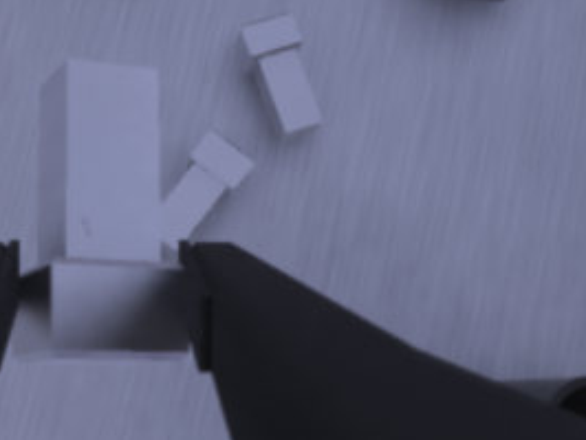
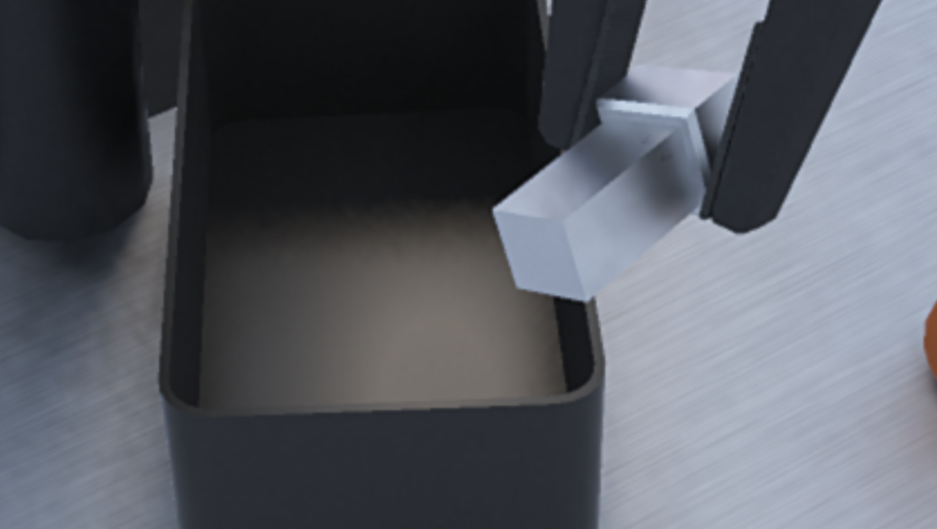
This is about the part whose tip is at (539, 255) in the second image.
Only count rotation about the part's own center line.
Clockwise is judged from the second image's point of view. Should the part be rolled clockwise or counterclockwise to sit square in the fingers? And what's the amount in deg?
Clockwise, 20°

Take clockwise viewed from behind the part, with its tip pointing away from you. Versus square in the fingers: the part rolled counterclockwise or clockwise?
Clockwise

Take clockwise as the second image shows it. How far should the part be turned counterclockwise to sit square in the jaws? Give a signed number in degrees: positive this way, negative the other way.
-20
